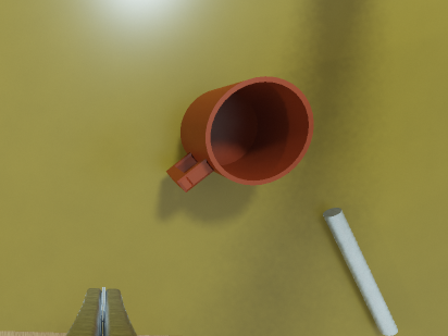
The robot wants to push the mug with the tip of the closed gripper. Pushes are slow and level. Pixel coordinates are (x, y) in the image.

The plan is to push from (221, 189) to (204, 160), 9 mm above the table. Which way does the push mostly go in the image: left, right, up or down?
up

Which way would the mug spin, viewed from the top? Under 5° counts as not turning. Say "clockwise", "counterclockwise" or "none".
clockwise
